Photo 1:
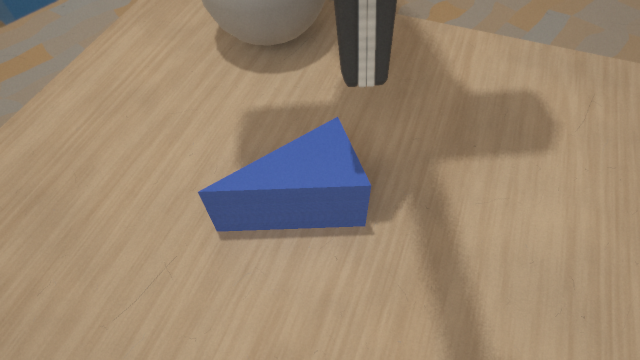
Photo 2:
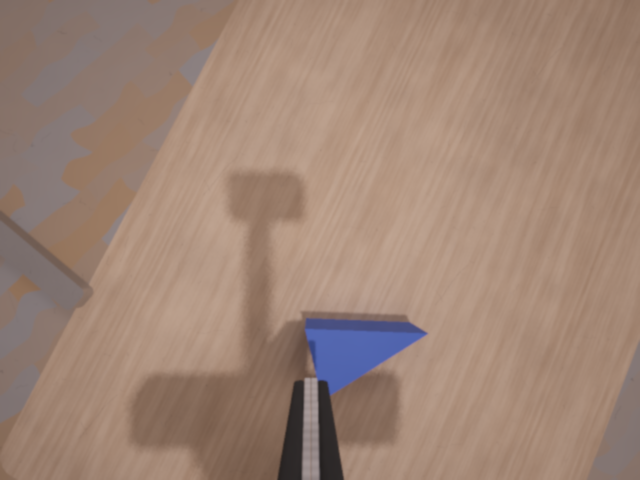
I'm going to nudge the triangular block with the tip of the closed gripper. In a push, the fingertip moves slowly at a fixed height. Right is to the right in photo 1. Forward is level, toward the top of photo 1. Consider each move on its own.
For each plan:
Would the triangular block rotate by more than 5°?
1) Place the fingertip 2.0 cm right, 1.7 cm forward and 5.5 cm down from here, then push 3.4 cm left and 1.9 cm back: No.
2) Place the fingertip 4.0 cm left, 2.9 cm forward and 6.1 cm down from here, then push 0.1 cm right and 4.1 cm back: Yes.
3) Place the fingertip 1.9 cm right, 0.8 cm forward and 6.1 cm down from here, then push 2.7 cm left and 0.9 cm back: No.
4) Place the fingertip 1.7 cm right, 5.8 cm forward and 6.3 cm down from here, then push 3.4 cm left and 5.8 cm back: No.
